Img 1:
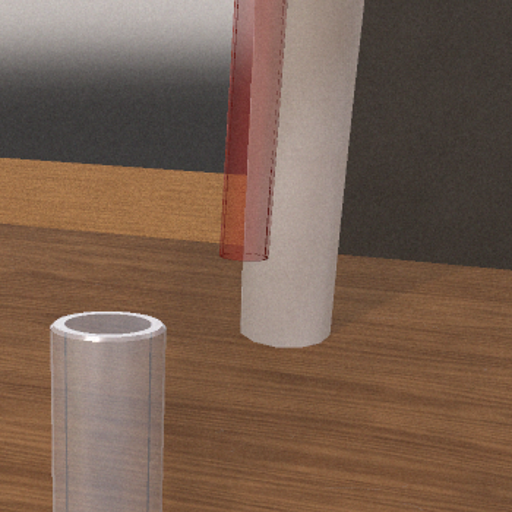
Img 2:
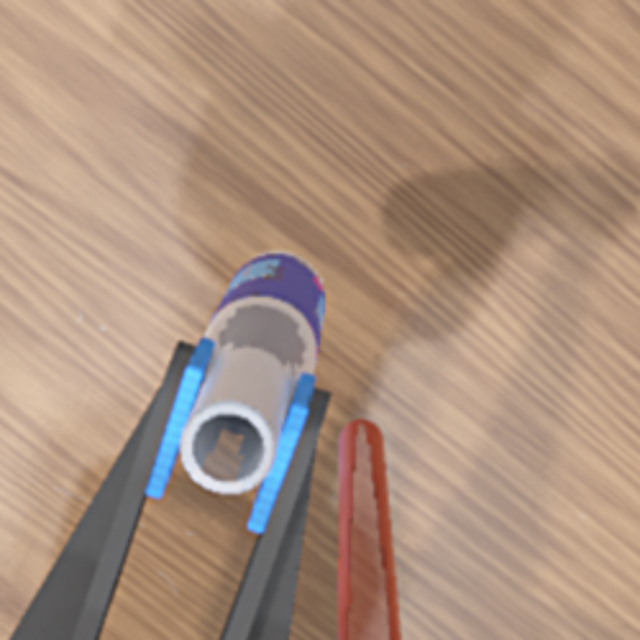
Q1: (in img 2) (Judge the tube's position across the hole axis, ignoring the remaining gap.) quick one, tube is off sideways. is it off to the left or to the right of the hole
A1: to the right

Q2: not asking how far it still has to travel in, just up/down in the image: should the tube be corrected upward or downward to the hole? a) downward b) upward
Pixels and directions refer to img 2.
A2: a
